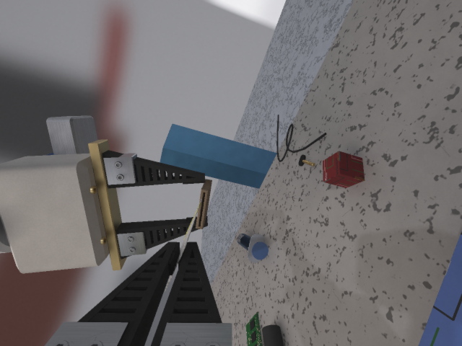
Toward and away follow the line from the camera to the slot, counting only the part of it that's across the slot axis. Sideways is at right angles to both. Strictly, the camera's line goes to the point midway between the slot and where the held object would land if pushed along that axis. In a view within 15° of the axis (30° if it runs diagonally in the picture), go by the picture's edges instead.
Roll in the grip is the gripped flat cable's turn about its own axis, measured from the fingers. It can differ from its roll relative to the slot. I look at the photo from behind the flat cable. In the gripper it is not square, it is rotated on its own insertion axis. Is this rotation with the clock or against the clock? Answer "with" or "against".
with

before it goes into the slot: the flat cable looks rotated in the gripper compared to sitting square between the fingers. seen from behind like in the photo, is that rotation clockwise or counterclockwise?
clockwise

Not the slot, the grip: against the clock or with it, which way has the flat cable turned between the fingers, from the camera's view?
with

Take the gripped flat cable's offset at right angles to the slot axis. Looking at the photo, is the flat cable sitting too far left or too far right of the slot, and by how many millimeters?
Too far left, 3 mm

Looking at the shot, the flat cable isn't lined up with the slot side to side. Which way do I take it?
Right

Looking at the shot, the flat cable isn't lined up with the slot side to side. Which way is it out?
Left

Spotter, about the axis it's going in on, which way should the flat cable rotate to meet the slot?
Counterclockwise
